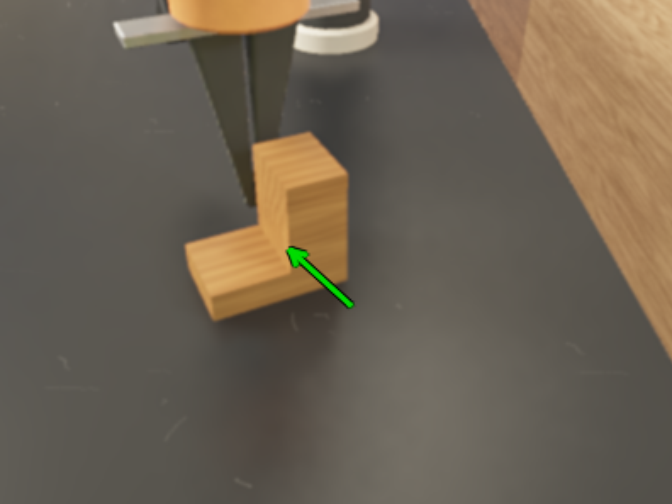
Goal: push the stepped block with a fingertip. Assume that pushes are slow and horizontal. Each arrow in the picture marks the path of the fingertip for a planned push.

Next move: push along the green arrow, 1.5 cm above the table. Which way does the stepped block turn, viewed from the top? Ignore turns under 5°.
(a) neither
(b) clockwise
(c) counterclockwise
a
